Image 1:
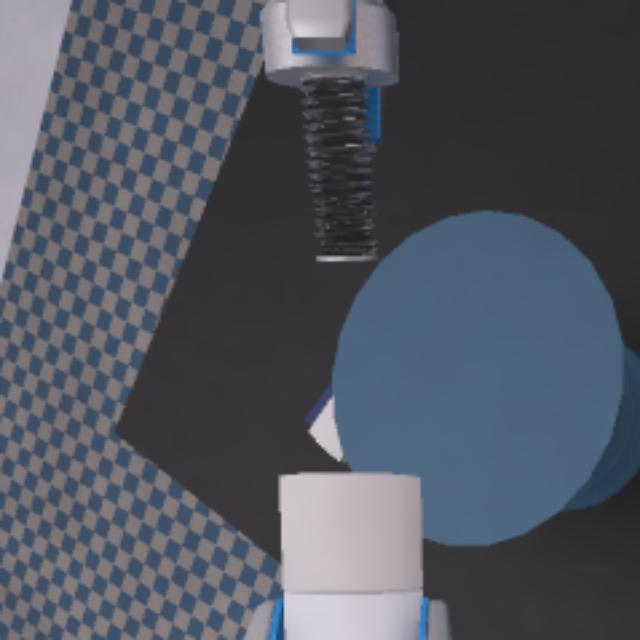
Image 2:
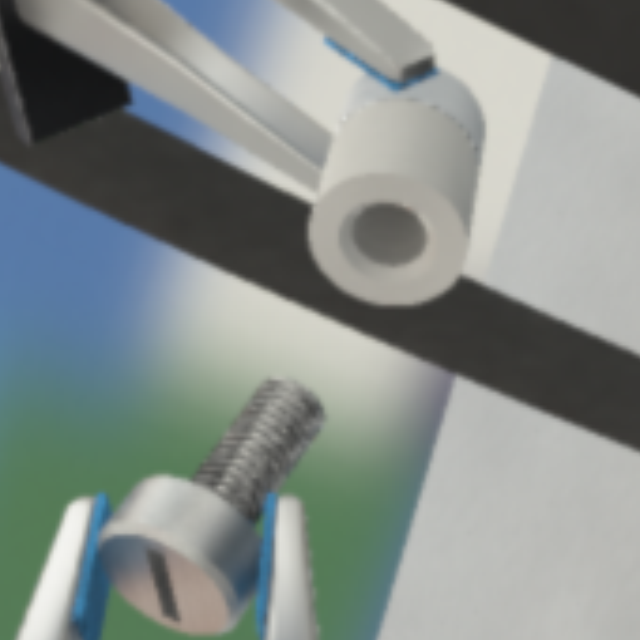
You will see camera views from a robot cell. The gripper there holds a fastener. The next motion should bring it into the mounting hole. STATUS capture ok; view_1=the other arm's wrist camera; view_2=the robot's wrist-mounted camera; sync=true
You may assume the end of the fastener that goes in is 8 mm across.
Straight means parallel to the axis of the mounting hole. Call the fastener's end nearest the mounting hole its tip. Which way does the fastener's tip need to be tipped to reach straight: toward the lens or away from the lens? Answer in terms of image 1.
Toward the lens, by 16.3°.
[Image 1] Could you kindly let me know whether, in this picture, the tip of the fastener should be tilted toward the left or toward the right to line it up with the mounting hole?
The tip should be tilted toward the left.
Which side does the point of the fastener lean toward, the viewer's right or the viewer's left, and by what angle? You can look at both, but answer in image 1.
The viewer's right, 3.3°
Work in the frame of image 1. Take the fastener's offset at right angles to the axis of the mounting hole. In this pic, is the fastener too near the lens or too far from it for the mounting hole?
Too near
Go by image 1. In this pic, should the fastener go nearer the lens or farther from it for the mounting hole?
Farther
